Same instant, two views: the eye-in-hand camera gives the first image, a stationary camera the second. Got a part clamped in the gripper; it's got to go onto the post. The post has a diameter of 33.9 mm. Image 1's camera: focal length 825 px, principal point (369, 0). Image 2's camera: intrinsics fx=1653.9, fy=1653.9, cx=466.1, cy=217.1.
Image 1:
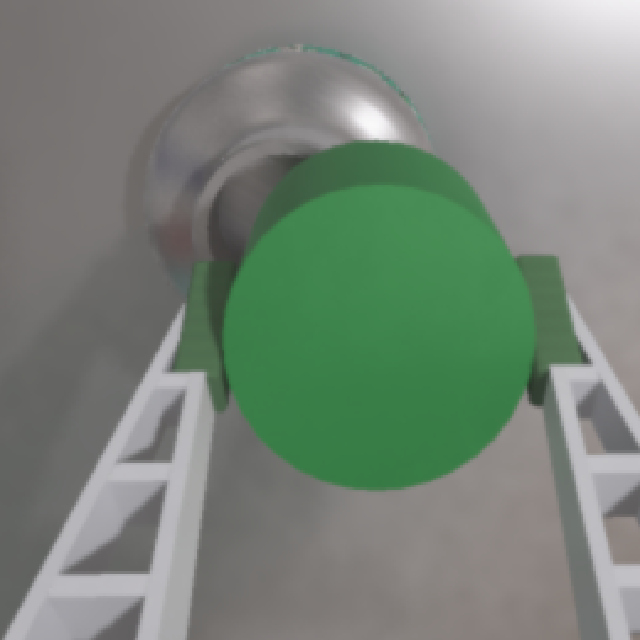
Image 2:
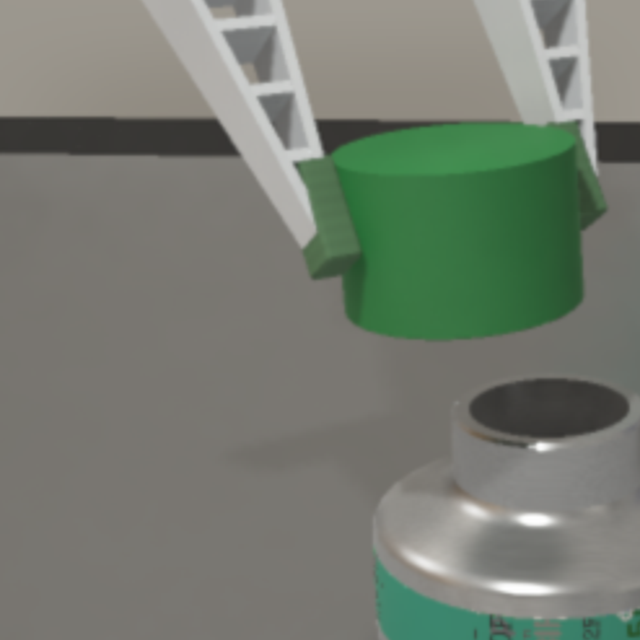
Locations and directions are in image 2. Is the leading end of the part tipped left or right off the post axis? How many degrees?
2° right
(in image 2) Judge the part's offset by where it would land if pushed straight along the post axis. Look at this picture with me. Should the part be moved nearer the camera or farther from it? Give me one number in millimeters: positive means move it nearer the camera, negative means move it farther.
-9.1 mm
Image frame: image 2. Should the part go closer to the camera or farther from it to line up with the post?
Farther
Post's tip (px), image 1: (282, 229)
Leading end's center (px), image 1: (372, 263)
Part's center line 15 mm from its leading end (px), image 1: (376, 302)
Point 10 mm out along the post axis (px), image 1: (276, 246)
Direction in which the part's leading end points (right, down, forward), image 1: [-0.03, -0.05, 1.00]
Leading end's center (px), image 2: (464, 302)
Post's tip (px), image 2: (549, 406)
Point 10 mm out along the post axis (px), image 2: (548, 351)
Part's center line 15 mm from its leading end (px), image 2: (457, 213)
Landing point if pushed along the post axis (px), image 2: (468, 428)
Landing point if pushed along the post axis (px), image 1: (372, 222)
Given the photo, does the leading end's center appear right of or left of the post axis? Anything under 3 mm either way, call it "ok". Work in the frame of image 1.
Right
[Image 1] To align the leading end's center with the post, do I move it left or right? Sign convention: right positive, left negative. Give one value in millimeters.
-16.0
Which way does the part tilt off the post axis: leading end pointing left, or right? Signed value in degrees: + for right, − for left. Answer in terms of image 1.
-2
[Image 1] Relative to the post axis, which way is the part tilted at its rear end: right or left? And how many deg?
2° right
